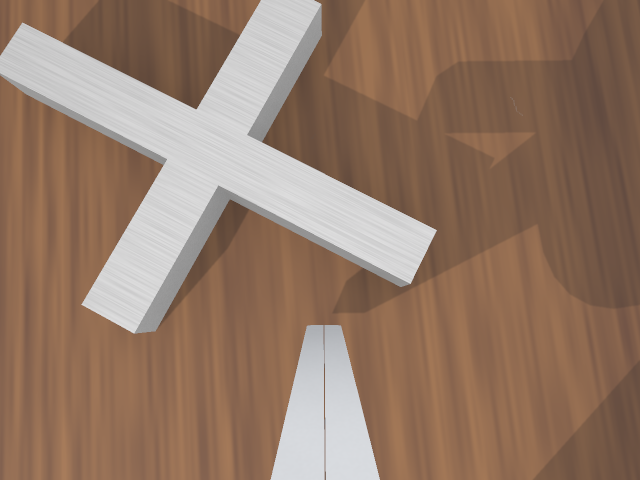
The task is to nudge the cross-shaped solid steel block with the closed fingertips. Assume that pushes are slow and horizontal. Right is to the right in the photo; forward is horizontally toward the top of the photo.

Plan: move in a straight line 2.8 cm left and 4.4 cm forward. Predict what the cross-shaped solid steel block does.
It slides along with almost no turn.

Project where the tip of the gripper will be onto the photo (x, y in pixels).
(217, 163)
